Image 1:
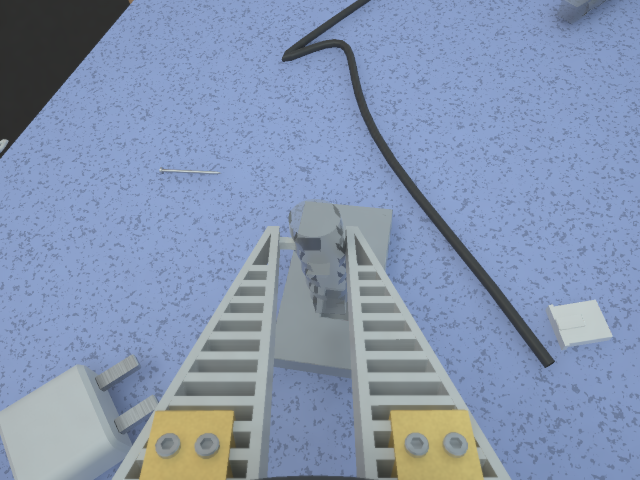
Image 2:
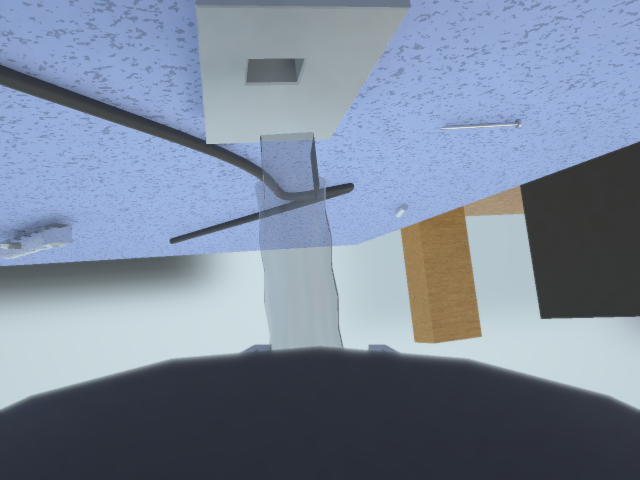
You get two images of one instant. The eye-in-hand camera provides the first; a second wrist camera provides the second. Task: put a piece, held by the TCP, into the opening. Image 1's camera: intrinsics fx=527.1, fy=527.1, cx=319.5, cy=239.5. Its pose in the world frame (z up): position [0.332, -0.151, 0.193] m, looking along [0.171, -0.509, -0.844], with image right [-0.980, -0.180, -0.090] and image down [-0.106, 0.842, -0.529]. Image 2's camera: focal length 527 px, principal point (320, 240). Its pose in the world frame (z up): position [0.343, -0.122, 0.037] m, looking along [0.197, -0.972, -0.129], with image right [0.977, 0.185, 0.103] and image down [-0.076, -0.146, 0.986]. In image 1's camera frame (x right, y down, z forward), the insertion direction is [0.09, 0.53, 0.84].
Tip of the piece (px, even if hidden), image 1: (332, 300)
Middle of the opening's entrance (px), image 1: (338, 304)
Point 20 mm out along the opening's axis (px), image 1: (335, 283)
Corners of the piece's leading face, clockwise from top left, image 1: (319, 286), (347, 287), (345, 314), (316, 312)
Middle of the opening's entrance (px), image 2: (274, 72)
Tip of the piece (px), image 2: (286, 144)
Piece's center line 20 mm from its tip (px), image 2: (294, 225)
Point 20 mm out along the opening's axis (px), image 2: (281, 147)
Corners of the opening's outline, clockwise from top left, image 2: (249, 60), (305, 59), (297, 83), (246, 84)
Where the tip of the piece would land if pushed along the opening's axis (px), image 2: (277, 56)
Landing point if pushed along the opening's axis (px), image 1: (335, 321)
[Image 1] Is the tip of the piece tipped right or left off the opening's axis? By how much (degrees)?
1° right
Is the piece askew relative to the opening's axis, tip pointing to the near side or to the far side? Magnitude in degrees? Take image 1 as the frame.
6° to the far side
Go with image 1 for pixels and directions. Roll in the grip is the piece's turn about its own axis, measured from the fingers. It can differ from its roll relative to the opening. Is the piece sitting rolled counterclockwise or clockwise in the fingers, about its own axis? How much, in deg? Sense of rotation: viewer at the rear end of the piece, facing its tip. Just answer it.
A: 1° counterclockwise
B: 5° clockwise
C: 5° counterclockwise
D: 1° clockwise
B
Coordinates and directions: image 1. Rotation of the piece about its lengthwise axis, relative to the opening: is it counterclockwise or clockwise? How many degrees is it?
5° counterclockwise
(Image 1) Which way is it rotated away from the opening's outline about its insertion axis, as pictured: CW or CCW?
CCW
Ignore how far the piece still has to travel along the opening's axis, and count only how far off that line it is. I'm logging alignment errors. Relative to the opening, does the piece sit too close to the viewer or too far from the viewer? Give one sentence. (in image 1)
It sits too close to the viewer.
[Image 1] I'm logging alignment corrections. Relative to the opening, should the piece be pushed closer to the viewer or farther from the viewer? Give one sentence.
It should be pushed farther from the viewer.
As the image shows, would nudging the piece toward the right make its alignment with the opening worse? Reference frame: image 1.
No
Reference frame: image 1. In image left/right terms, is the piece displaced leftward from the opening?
Yes
